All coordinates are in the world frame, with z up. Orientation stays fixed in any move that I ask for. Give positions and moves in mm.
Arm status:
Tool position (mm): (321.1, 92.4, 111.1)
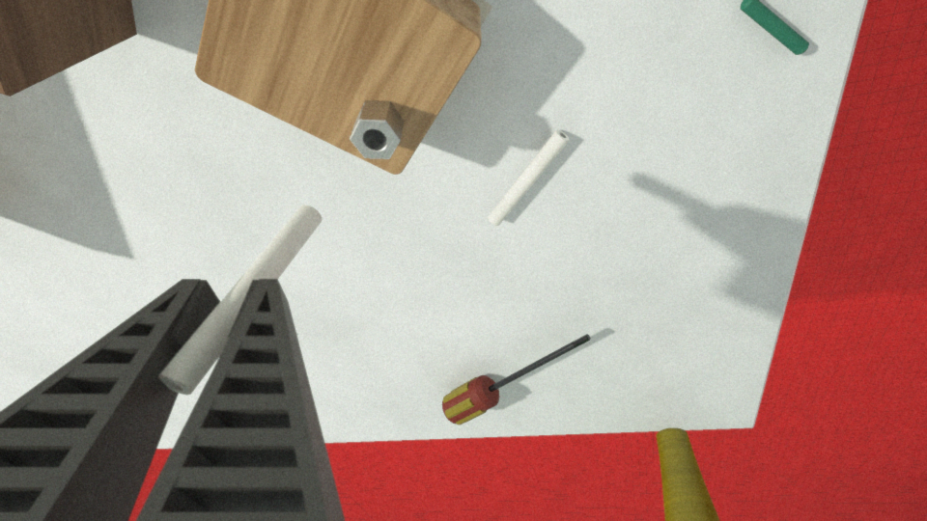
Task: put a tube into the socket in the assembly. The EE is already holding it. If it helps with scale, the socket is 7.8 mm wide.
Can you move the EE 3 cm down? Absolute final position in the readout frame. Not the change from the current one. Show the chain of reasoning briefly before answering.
Now at (321.1, 92.4, 111.1)
Move by (0.0, 0.0, -30.0)
x: 321.1 + 0.0 = 321.1
y: 92.4 + 0.0 = 92.4
z: 111.1 - 30.0 = 81.1
=> (321.1, 92.4, 81.1)
